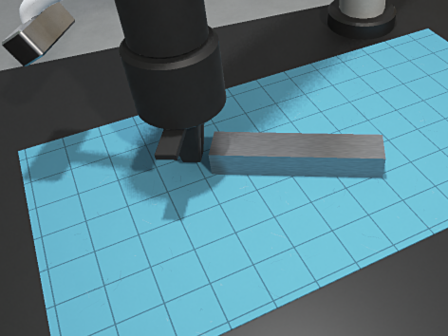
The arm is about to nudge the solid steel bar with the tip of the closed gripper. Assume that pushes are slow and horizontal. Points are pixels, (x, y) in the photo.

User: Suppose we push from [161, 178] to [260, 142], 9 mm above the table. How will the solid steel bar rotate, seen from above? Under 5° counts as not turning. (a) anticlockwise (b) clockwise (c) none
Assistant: b
